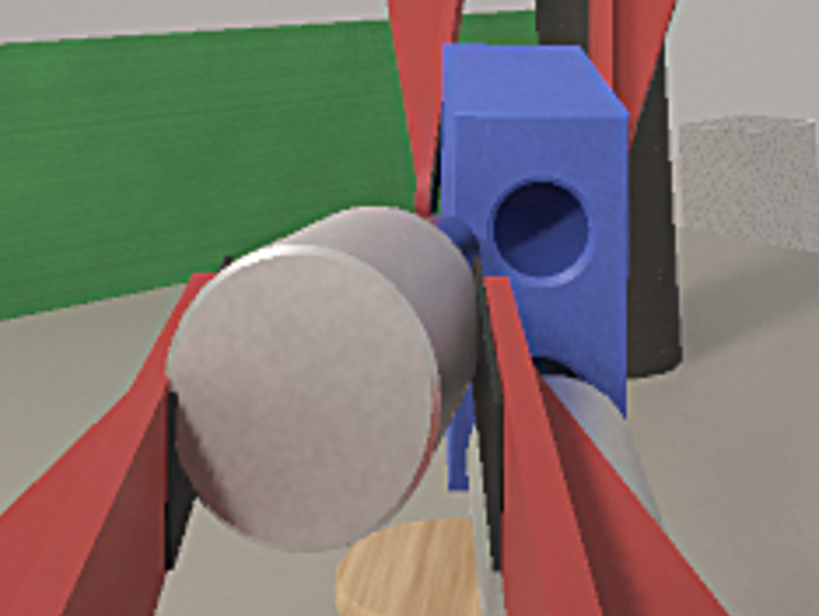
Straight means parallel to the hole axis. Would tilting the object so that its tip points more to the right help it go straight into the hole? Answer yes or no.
no
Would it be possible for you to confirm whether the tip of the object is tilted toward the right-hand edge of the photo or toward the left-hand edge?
It is tilted toward the right-hand edge.
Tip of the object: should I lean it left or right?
Left.
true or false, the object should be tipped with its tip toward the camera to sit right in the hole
true
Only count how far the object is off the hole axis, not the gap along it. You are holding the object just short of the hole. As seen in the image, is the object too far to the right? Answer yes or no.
No
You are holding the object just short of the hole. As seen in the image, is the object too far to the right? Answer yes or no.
No
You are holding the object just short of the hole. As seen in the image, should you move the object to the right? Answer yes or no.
Yes
